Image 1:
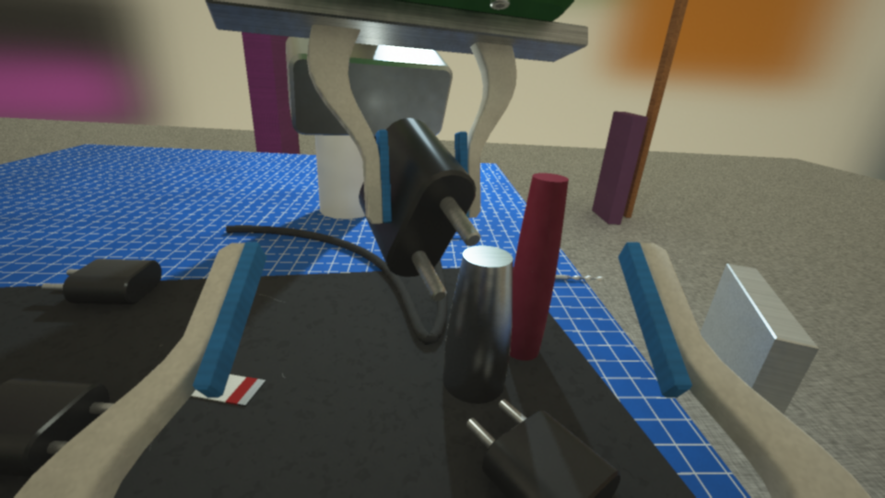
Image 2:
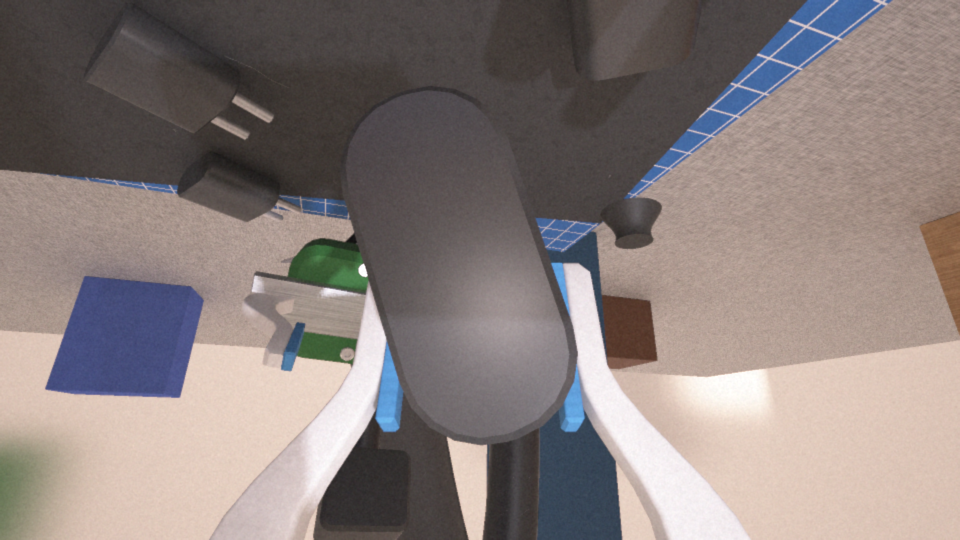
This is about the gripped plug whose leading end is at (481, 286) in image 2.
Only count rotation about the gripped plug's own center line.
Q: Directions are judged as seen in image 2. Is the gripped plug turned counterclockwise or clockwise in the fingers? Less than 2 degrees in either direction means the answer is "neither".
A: counterclockwise
